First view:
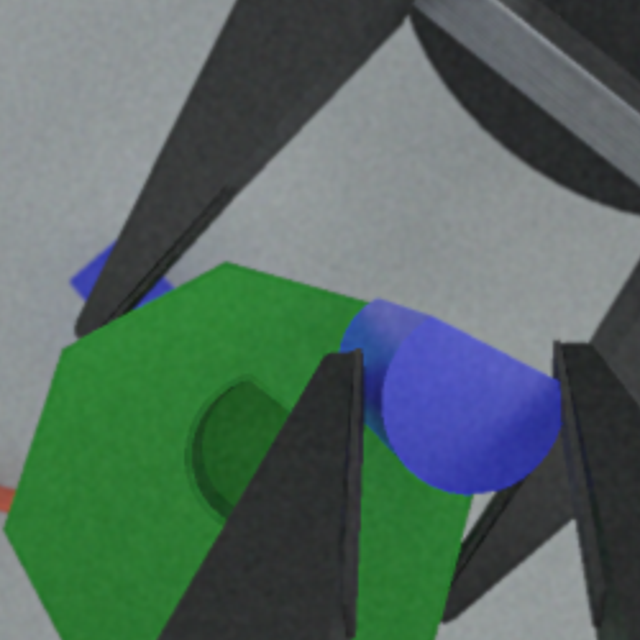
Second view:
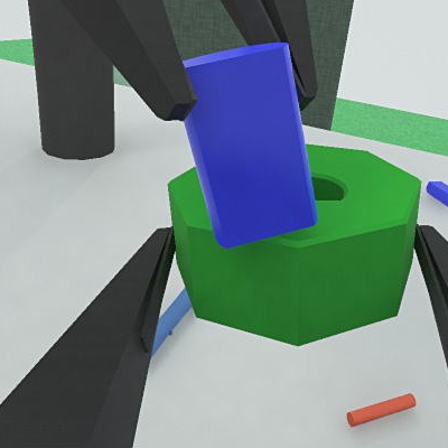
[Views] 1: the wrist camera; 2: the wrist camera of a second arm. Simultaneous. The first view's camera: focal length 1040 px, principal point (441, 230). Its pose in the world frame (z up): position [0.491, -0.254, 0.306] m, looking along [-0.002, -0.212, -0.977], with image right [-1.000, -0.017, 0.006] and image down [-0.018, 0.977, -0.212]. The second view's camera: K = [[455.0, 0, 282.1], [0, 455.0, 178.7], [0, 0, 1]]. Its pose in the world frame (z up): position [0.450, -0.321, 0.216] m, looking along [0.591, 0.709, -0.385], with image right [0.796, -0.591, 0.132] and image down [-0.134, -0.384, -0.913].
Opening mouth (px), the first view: (268, 453)
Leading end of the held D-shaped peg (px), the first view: (411, 362)
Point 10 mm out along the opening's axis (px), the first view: (264, 462)
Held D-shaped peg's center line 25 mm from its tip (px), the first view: (464, 392)
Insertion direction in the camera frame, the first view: [-0.11, 0.11, 0.99]
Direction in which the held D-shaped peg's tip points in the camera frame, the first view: [-0.24, 0.00, 0.97]
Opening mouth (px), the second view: (300, 188)
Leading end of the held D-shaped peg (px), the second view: (266, 223)
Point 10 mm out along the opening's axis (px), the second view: (301, 144)
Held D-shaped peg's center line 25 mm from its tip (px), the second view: (234, 82)
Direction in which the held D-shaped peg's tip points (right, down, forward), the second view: [0.18, 0.91, 0.36]
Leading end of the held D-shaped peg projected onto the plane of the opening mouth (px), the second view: (266, 232)
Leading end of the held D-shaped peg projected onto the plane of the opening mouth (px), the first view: (410, 362)

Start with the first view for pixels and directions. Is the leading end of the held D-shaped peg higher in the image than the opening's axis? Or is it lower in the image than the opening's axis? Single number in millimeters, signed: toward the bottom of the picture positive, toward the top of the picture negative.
-11.1

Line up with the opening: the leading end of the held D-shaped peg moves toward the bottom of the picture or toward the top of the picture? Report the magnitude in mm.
Down, 11.1 mm

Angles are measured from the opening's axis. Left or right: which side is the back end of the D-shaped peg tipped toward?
Right

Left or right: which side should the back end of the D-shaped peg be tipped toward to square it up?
Left

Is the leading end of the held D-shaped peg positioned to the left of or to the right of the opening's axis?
Right

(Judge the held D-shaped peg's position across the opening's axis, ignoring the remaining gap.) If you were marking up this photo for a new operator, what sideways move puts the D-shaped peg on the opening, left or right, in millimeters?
Left, 17.3 mm

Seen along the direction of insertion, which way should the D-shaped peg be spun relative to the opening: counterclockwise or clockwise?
It should be spun clockwise.

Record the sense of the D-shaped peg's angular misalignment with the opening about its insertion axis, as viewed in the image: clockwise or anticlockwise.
anticlockwise

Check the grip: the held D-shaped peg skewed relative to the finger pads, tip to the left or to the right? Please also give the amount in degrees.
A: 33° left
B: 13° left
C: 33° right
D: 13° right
B

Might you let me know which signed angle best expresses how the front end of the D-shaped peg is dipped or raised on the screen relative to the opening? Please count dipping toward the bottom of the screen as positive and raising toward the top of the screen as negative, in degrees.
-6°

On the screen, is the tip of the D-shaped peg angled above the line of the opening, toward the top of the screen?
Yes
